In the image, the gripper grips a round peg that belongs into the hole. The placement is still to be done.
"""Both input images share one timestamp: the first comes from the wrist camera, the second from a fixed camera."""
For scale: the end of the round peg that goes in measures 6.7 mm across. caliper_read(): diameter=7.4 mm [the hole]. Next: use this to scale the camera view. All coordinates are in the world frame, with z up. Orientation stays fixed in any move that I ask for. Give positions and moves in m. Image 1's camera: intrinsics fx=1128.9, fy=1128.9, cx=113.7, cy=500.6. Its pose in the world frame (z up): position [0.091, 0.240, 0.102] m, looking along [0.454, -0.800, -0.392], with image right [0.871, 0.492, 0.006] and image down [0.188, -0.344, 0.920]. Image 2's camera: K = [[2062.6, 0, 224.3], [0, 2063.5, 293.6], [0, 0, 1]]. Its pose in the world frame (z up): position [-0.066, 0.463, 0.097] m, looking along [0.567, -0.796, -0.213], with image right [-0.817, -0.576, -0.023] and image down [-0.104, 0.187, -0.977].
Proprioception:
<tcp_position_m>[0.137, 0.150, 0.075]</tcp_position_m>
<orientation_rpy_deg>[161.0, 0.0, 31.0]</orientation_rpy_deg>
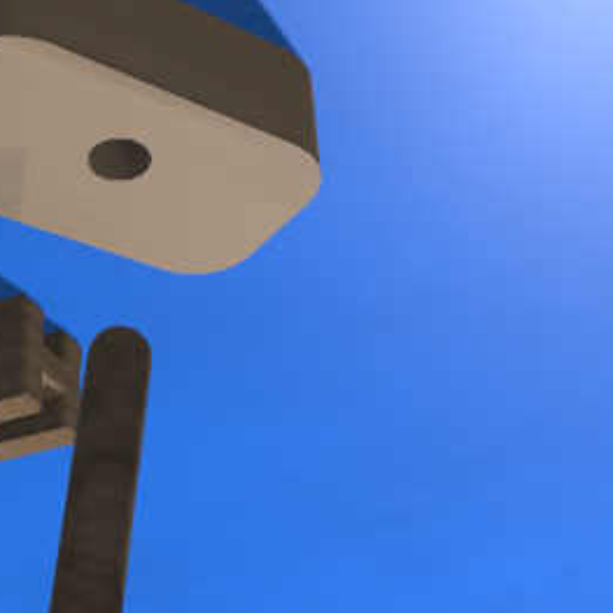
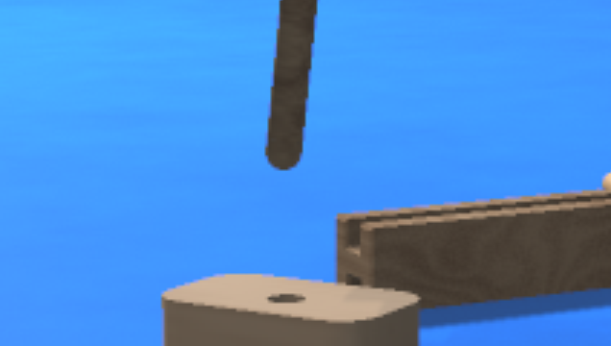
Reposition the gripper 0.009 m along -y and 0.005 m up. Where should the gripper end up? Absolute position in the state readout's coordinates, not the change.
[0.137, 0.141, 0.080]
